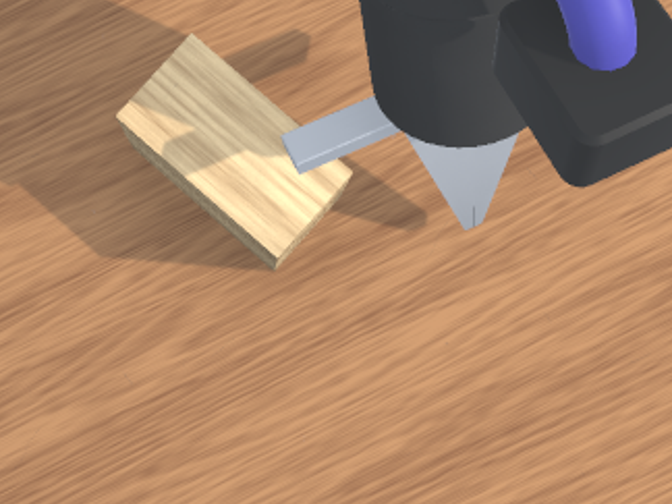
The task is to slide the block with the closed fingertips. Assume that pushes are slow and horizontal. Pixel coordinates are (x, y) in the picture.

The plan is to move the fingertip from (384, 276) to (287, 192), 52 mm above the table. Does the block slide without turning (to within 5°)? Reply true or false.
true
